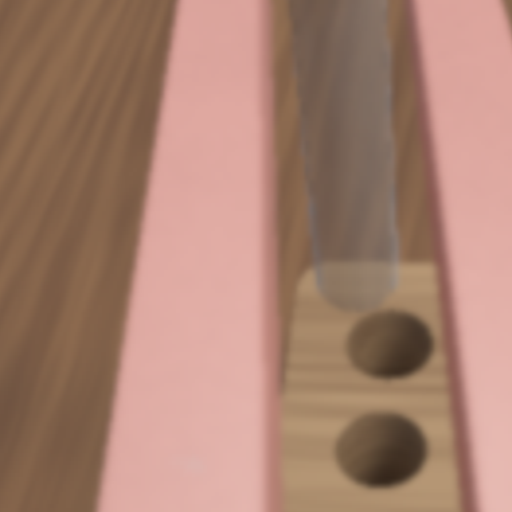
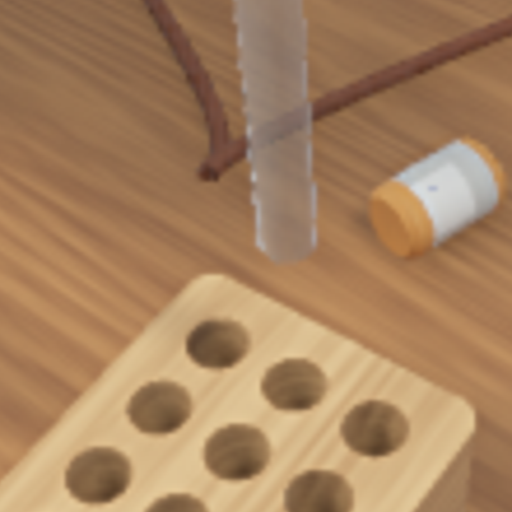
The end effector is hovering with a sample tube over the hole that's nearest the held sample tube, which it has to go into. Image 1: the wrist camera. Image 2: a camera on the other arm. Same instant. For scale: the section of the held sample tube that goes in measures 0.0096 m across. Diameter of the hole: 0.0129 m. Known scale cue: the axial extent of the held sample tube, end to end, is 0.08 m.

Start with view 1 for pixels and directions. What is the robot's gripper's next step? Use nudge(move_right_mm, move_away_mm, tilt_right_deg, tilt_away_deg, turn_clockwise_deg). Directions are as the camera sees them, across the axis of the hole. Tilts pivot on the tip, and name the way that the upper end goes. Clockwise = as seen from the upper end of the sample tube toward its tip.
nudge(1.9, 0.1, 0, 0, 0)
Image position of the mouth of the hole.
(381, 449)
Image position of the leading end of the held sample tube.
(357, 283)
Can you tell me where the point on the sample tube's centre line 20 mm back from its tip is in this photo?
(349, 169)
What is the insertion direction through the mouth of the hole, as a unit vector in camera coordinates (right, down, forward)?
[0.09, 0.80, 0.60]
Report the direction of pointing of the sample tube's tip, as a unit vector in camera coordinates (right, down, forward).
[0.09, 0.80, 0.60]
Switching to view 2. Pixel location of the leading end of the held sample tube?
(287, 244)
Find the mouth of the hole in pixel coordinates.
(294, 384)
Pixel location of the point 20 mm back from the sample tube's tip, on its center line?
(280, 159)
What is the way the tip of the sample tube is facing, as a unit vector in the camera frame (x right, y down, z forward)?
[0.03, 0.60, 0.80]
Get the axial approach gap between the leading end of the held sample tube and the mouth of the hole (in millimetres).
37.8
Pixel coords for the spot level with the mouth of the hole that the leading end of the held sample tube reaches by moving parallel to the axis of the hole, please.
(298, 377)
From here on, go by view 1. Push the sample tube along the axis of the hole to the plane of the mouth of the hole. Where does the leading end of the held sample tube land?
(368, 451)
